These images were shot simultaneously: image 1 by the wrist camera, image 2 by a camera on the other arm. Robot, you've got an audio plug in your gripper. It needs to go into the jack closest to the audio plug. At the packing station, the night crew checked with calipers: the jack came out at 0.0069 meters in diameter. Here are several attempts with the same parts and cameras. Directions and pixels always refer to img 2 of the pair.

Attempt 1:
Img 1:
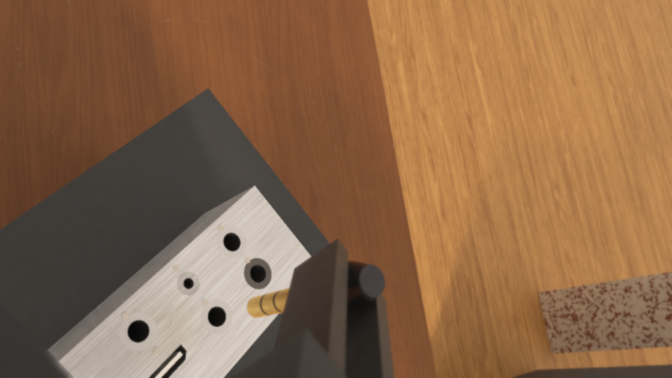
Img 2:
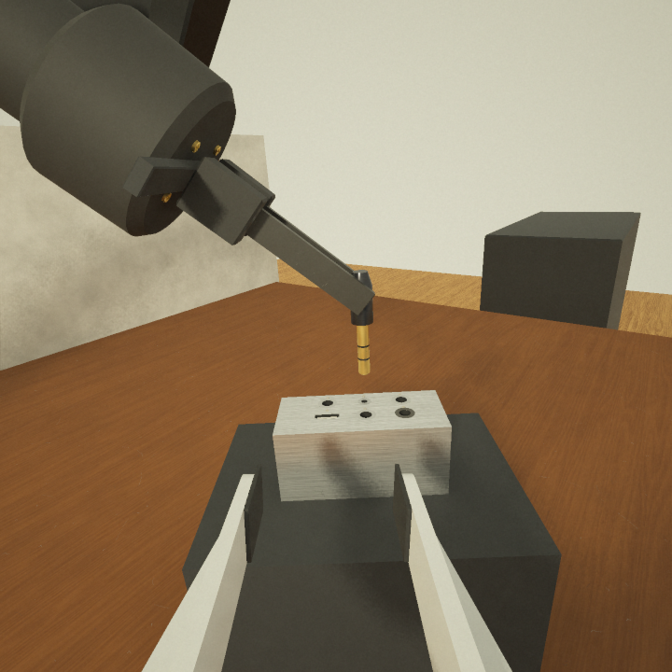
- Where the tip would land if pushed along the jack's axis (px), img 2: [365, 414]

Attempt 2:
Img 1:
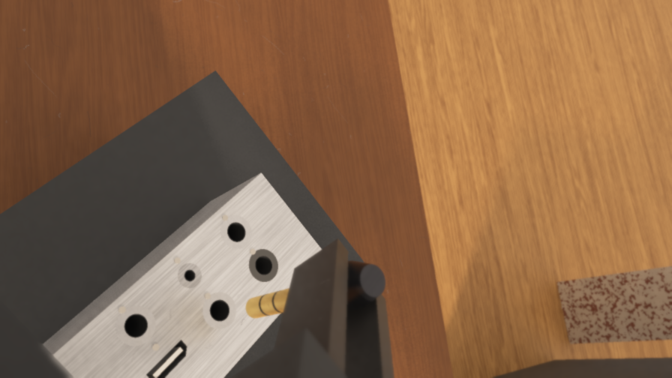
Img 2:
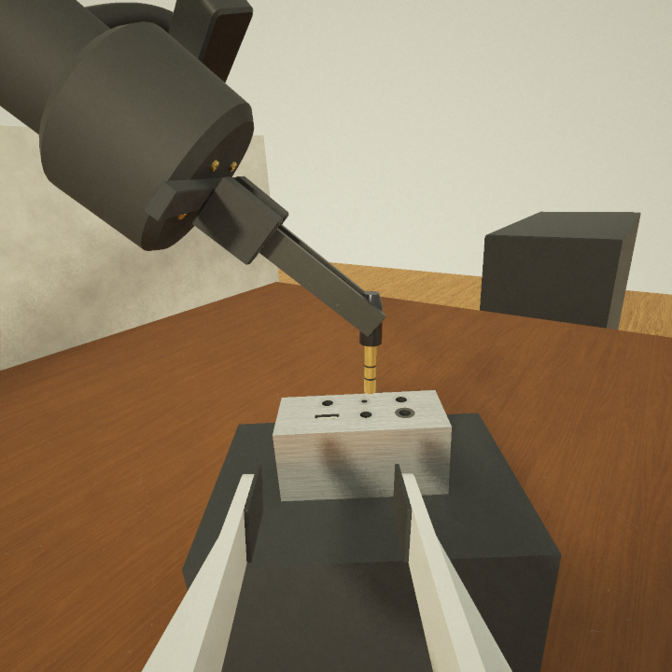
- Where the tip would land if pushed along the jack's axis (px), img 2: [370, 417]

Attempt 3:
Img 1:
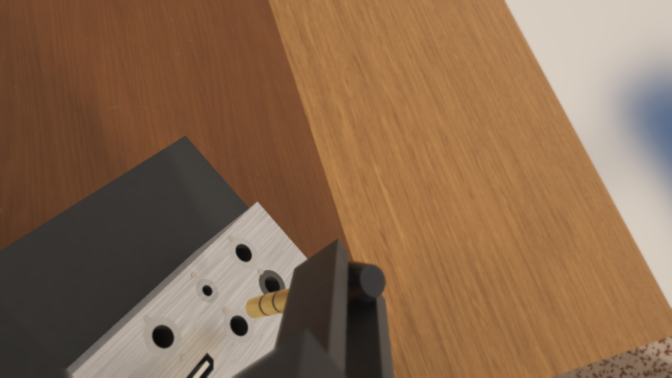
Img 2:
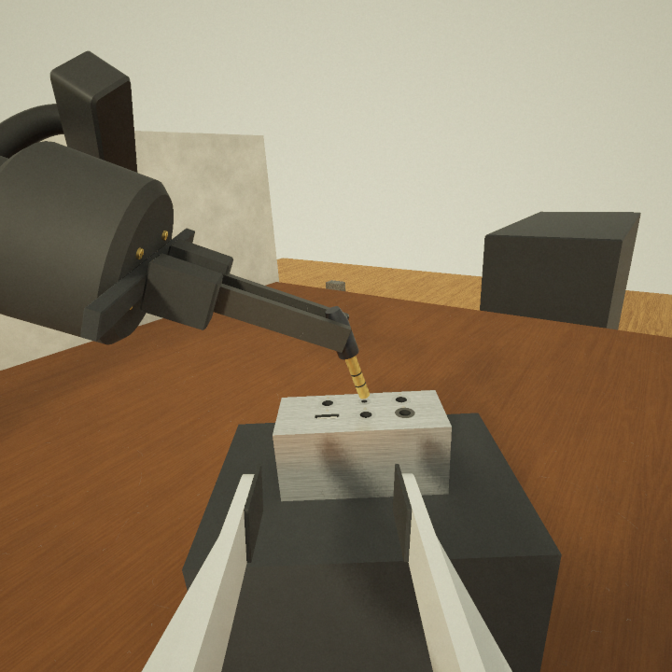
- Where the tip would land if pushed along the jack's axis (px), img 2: [365, 412]

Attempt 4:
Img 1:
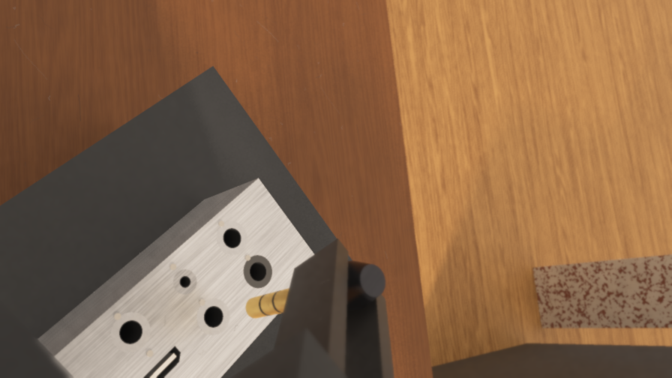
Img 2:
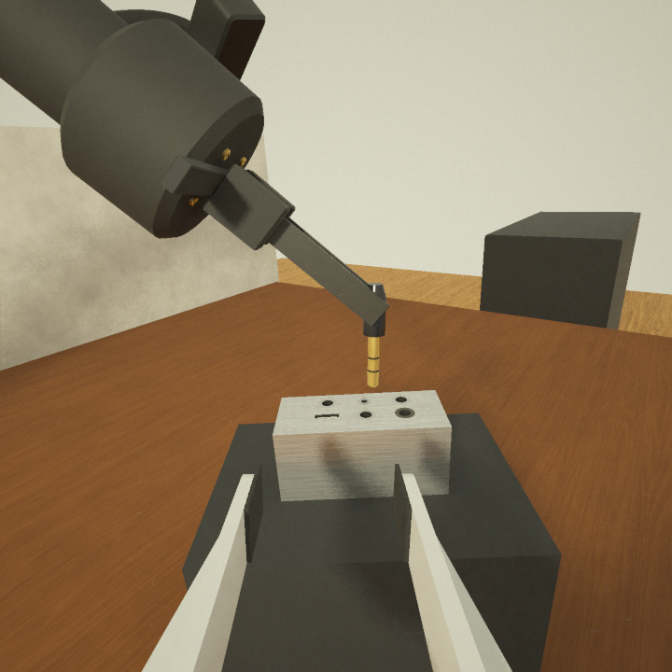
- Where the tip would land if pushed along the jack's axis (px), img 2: [373, 415]
